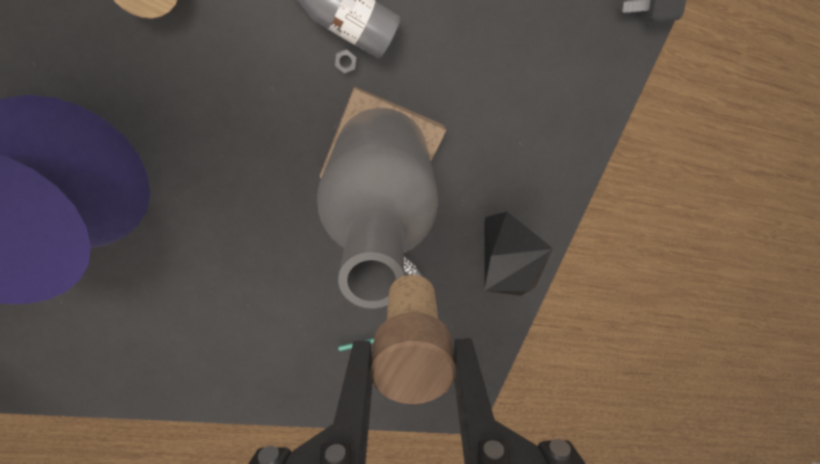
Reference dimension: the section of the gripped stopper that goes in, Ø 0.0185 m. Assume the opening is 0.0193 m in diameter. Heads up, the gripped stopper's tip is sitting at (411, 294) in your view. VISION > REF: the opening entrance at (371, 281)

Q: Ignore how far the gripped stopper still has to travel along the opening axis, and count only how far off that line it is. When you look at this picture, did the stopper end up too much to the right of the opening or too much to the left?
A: right

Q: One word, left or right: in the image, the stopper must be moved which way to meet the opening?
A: left

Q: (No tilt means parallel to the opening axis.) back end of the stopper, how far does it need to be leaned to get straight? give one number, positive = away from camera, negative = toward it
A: -1.5°

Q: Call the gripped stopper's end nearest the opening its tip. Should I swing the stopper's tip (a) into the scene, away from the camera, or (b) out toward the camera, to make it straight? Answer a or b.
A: a
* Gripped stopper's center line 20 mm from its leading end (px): (412, 328)
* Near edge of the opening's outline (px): (371, 260)
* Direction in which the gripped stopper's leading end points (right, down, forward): [-0.02, -0.47, 0.88]
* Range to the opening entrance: 18.4 cm
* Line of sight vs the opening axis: 32.9°

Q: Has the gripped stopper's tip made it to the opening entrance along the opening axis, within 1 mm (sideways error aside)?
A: No
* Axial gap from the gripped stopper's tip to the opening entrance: 8.4 mm
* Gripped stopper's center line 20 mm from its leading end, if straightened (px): (413, 327)
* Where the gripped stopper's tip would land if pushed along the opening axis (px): (411, 282)
